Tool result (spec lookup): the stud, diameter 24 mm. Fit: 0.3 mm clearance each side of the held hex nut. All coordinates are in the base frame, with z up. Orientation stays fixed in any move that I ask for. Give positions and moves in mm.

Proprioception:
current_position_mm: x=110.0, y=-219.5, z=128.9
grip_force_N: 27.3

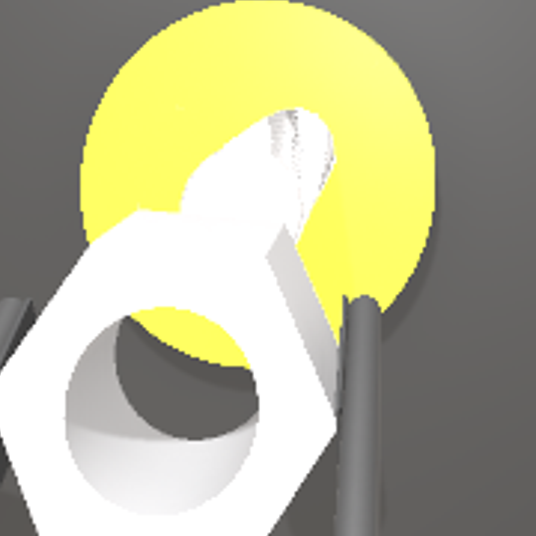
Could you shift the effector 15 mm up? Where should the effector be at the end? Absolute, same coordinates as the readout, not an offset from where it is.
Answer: x=110.0, y=-219.5, z=143.9
